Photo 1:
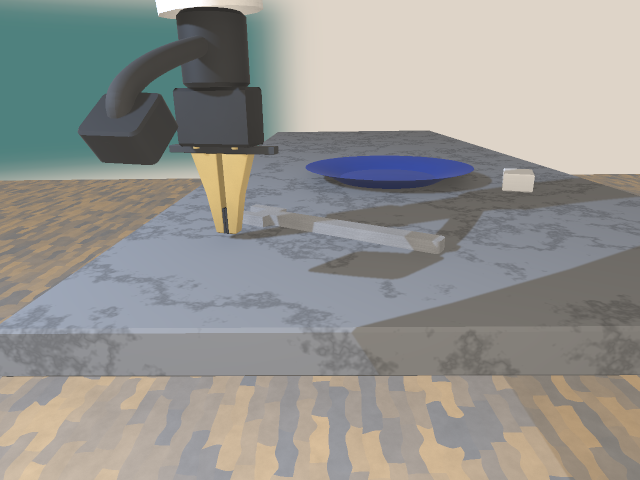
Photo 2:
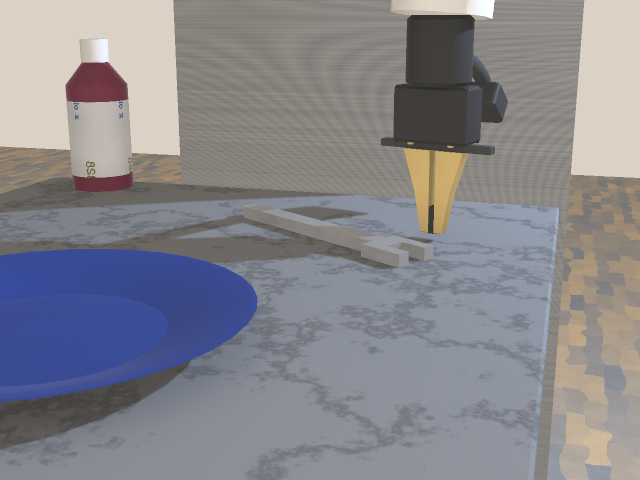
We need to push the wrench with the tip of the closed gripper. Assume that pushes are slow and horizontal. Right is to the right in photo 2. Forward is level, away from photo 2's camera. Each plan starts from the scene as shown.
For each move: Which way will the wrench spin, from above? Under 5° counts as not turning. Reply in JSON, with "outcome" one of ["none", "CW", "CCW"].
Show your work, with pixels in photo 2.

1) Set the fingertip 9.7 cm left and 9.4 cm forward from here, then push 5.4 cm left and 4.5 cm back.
Center of mass: [331, 232]
Path: [314, 207] to [252, 218]
Looking along the push, its line passes 8.0 cm right of the center of mass.
Pushing on the right turns it counterclockwise.
Answer: {"outcome": "CCW"}

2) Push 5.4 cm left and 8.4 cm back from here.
Center of mass: [331, 232]
Path: [433, 232] to [373, 261]
Looking along the push, its line passes 7.0 cm left of the center of mass.
Pushing on the left turns it clockwise.
Answer: {"outcome": "CW"}

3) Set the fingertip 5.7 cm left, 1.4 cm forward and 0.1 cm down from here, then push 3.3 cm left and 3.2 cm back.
Center of mass: [331, 232]
Path: [362, 229] to [323, 239]
Looking along the push, its line passes 1.0 cm left of the center of mass.
Pushing on the left turns it clockwise.
Answer: {"outcome": "CW"}

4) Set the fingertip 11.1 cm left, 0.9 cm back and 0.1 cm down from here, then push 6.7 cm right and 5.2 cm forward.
Center of mass: [331, 232]
Path: [296, 236] to [375, 221]
Looking along the push, its line passes 0.9 cm left of the center of mass.
Pushing on the left turns it clockwise.
Answer: {"outcome": "CW"}

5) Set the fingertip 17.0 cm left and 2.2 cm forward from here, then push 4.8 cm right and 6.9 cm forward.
Center of mass: [331, 232]
Path: [226, 226] to [287, 208]
Looking along the push, its line passes 8.3 cm left of the center of mass.
Pushing on the left turns it clockwise.
Answer: {"outcome": "CW"}
